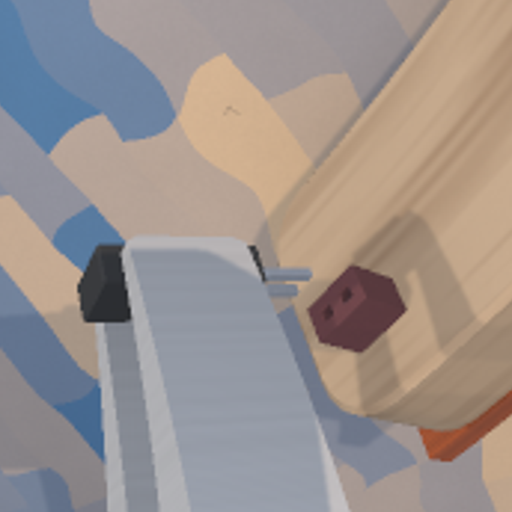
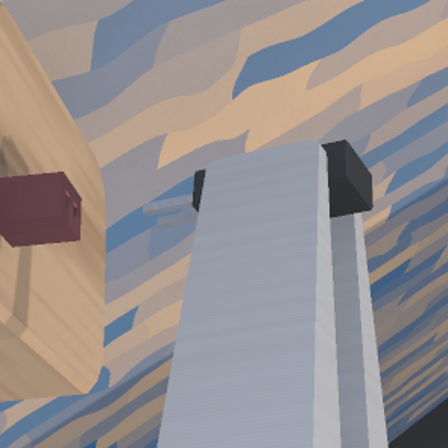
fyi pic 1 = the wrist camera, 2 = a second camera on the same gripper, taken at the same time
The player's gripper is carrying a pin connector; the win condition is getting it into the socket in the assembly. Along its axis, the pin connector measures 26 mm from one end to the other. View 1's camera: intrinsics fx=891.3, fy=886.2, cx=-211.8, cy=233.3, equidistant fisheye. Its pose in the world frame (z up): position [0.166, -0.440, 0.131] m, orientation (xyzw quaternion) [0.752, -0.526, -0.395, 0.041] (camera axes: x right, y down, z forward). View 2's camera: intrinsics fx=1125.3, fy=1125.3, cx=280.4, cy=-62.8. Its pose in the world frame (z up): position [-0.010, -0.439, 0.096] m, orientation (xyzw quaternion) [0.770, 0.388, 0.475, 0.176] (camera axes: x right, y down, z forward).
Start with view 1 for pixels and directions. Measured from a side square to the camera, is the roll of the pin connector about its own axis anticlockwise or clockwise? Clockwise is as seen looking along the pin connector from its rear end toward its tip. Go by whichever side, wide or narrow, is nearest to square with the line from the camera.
anticlockwise
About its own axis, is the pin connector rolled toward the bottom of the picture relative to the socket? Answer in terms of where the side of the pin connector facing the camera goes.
yes
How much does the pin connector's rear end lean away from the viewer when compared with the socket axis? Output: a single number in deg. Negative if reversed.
+11
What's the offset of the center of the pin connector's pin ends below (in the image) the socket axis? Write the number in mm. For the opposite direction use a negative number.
-1.2
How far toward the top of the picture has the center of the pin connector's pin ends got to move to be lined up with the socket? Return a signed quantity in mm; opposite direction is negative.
-1.2
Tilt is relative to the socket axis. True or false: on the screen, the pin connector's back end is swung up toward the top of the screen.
False
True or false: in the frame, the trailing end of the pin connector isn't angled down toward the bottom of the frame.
False
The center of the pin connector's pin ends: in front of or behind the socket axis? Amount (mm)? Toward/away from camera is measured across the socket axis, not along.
in front, 2.5 mm
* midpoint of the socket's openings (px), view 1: [335, 303]
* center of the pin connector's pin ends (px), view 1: [302, 282]
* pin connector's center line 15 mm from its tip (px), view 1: [184, 283]
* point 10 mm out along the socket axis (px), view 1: [278, 286]
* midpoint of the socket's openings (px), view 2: [72, 206]
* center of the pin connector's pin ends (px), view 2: [152, 216]
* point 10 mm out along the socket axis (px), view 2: [157, 198]
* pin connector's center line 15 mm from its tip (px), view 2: [270, 193]
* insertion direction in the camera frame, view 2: [-0.99, 0.11, 0.04]
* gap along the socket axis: 8.9 mm
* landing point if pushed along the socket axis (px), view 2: [77, 224]
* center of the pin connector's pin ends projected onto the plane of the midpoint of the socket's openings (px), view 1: [352, 298]
